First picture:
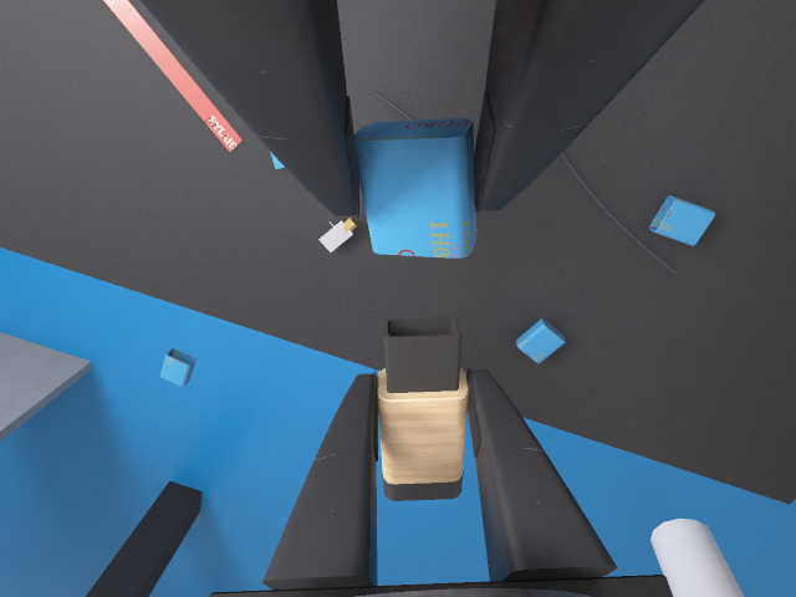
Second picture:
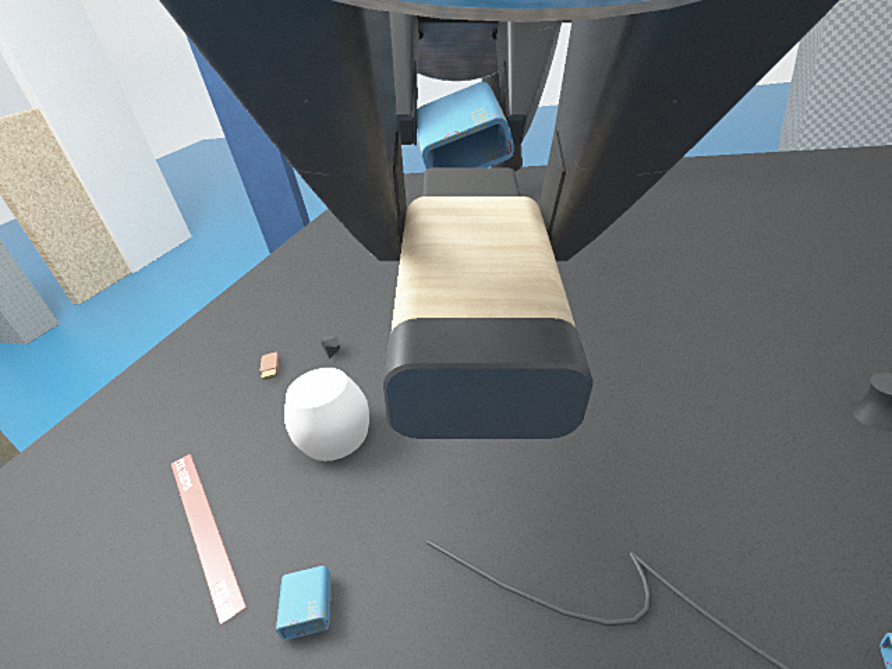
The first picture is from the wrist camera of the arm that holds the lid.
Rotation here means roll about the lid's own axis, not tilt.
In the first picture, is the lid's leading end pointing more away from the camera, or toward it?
Away

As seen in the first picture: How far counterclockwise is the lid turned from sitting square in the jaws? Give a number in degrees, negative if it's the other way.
-19

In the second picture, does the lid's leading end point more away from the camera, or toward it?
Toward

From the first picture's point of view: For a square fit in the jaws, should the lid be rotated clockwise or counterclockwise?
Counterclockwise
